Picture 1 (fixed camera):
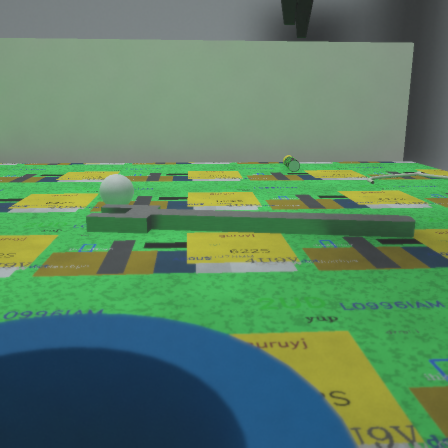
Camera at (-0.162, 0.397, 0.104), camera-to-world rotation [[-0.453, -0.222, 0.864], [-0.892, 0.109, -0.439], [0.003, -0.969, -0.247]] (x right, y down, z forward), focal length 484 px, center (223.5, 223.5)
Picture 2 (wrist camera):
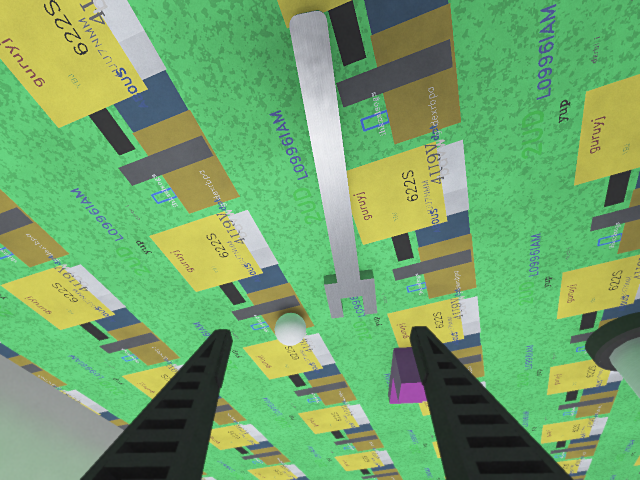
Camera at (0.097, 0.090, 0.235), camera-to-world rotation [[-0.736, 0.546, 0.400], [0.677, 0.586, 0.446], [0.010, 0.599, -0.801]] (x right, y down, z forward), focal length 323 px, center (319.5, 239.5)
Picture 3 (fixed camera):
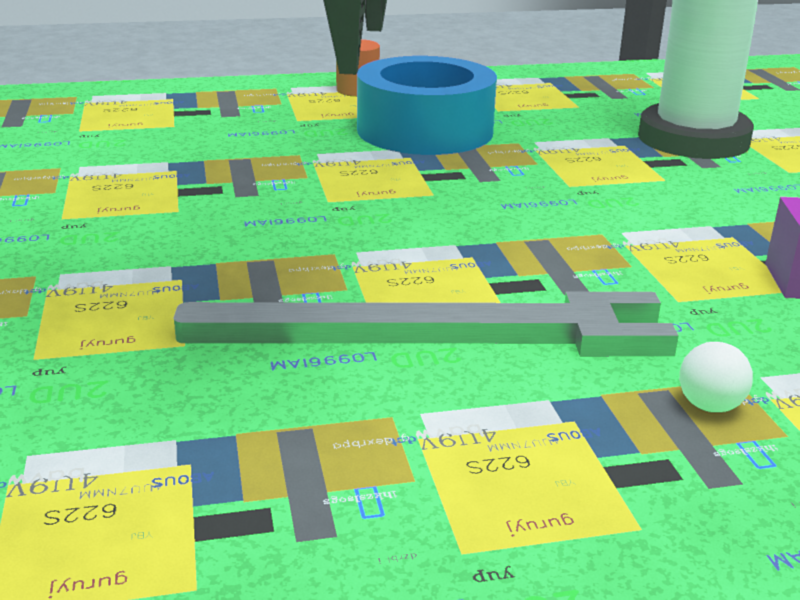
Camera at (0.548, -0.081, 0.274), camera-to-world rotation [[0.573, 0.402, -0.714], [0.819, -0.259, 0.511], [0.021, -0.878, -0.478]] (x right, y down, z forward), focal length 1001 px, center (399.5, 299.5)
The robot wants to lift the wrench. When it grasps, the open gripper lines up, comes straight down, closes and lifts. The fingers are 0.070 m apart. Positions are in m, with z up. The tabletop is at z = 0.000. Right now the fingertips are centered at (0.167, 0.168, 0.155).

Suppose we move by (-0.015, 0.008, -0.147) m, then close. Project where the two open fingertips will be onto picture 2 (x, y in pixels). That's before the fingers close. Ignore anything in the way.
(293, 167) and (387, 165)

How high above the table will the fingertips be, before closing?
0.008 m

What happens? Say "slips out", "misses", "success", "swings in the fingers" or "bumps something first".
swings in the fingers
